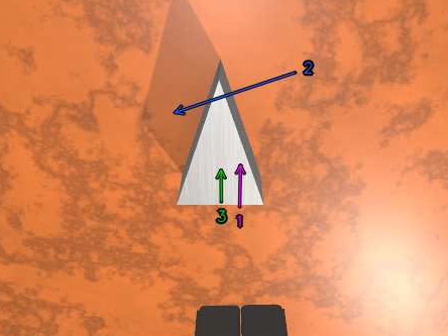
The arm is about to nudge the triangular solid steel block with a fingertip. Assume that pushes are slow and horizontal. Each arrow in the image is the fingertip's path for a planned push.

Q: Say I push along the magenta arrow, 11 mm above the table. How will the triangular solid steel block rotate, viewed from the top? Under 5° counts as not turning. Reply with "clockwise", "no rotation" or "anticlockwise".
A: anticlockwise
